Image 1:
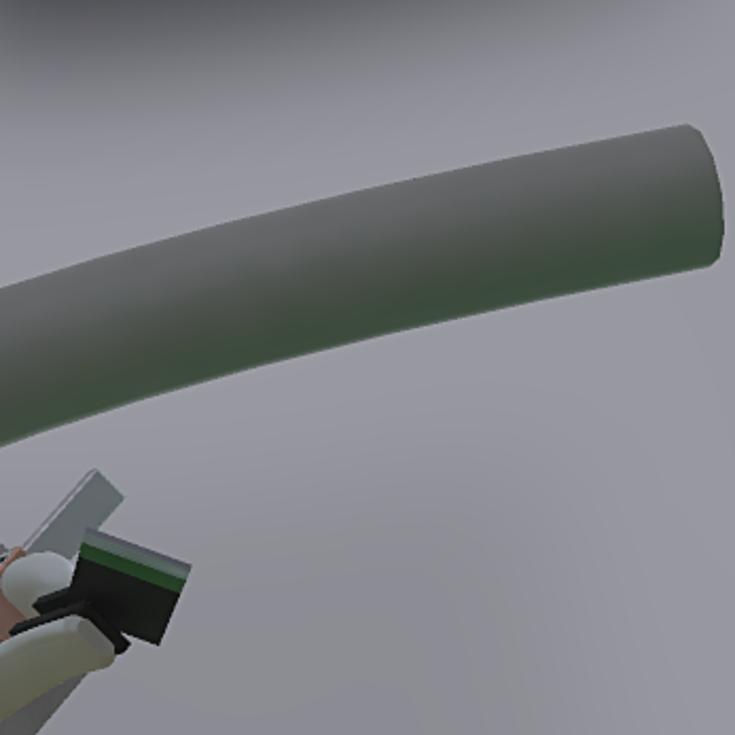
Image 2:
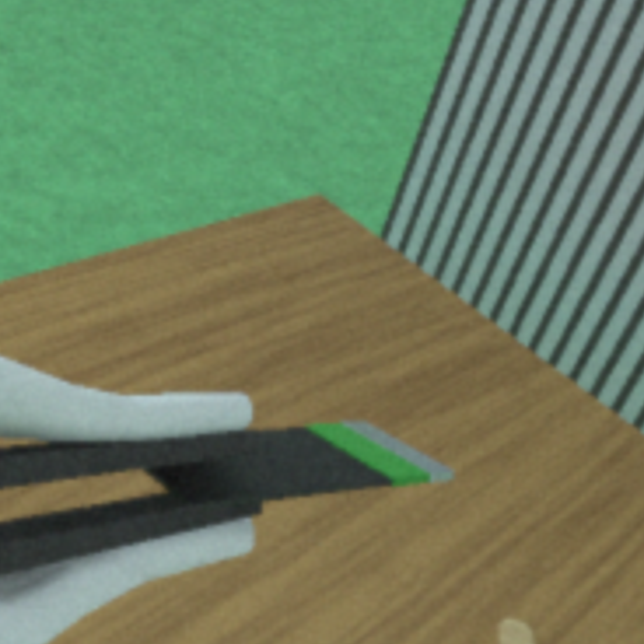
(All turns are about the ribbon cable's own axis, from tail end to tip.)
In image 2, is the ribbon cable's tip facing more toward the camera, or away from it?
away
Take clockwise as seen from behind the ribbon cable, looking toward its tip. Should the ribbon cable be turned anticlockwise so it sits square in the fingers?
yes
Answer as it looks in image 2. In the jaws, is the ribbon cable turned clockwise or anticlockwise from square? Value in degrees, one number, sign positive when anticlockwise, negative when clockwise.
-19
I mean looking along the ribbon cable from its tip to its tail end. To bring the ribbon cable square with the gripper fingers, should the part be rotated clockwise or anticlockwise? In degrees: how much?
19° clockwise
